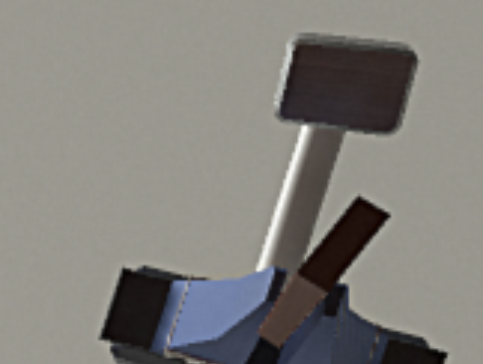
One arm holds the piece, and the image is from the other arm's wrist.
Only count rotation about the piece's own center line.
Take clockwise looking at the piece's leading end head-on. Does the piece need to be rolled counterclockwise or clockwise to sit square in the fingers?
Counterclockwise
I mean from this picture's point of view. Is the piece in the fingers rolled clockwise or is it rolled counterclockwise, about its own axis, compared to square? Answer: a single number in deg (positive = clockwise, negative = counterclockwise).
+19
